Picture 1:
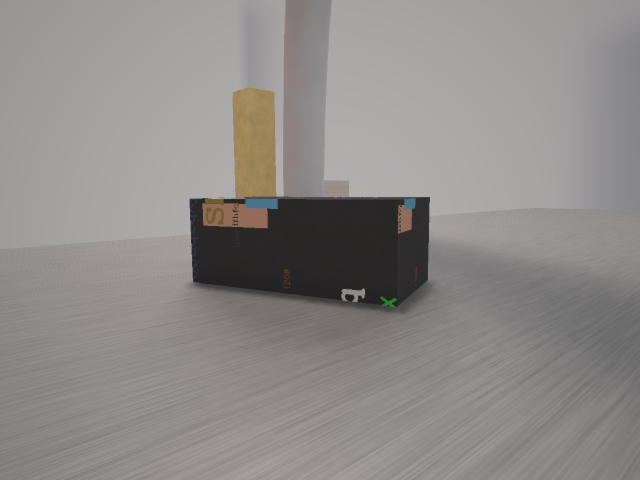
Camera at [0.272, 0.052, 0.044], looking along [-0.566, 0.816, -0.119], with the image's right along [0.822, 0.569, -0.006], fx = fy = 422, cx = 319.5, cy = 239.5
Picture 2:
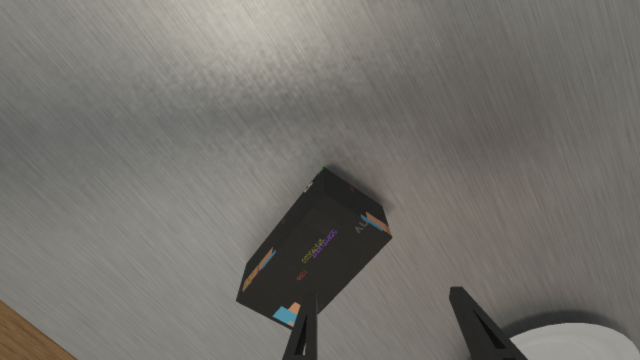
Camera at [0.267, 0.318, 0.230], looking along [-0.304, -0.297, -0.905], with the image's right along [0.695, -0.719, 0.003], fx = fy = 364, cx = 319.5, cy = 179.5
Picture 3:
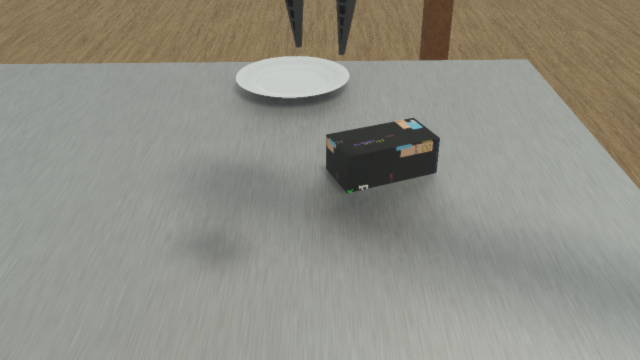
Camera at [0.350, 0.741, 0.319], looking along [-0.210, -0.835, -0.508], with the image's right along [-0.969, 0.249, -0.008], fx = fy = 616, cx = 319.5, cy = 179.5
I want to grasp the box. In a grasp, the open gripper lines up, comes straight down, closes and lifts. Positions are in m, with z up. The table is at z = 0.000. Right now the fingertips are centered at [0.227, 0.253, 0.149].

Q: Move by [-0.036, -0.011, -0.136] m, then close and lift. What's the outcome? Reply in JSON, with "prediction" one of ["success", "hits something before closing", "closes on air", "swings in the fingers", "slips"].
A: {"prediction": "hits something before closing"}
